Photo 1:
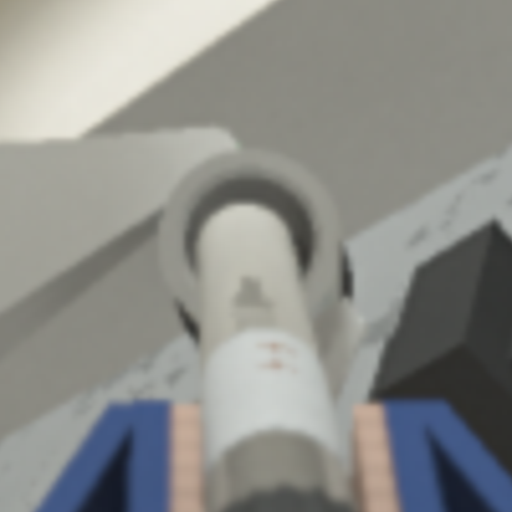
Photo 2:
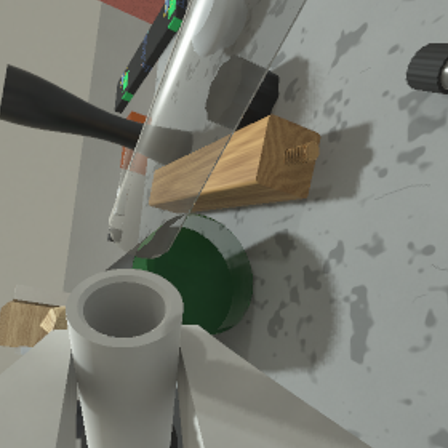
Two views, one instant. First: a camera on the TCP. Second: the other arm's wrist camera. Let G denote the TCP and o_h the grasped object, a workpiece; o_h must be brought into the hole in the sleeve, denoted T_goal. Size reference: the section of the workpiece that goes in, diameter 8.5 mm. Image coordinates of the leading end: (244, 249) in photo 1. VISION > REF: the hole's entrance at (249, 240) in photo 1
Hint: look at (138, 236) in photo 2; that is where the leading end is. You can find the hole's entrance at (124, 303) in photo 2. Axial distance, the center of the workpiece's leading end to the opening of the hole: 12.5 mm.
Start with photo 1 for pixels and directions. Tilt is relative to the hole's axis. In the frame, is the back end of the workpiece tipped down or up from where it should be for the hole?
down
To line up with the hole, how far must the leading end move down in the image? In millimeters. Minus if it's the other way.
-2.5
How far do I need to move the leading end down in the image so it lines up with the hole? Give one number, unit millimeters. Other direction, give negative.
-2.5
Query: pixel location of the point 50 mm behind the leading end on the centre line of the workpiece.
(270, 441)
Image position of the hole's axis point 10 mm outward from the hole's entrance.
(244, 225)
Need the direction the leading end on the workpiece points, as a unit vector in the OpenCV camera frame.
[0.02, -0.05, 1.00]
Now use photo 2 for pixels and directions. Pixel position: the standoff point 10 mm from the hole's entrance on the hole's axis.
(122, 247)
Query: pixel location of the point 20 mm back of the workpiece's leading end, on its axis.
(211, 76)
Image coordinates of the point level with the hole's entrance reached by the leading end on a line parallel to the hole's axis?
(138, 309)
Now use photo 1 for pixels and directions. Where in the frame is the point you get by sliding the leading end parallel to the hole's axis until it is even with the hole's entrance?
(250, 266)
